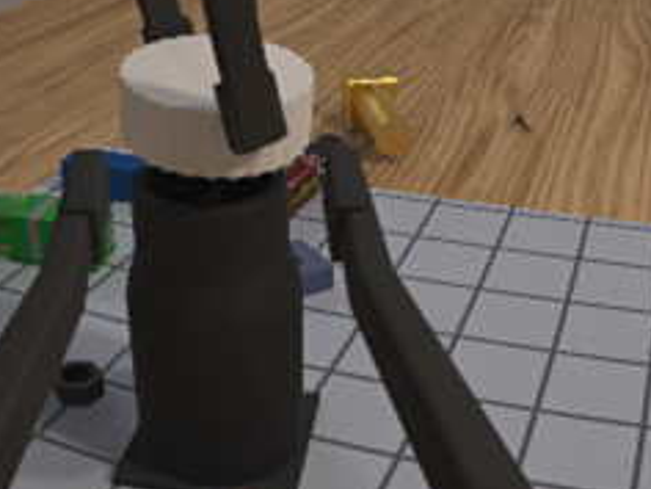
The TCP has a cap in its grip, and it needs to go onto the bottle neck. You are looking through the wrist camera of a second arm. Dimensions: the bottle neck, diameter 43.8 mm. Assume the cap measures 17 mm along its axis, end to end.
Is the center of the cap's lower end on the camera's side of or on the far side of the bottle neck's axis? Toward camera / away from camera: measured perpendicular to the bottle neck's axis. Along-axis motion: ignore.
camera's side
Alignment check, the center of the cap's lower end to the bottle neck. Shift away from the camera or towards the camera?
away
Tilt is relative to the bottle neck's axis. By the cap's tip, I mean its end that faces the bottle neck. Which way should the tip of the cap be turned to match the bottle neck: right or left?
Right
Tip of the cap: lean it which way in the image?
Right
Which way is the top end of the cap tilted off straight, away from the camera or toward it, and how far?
Toward the camera, 6 degrees
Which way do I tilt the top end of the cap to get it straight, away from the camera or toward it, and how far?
Away from the camera, 6 degrees
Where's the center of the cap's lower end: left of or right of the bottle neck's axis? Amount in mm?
right, 2.2 mm
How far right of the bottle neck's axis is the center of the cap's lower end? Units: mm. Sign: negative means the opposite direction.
2.2
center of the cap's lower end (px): (214, 130)
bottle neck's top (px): (208, 177)
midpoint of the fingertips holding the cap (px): (215, 106)
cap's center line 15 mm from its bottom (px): (216, 78)
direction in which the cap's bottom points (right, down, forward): [-0.03, 0.93, 0.36]
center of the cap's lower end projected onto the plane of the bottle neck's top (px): (217, 188)
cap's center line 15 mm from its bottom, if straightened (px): (212, 76)
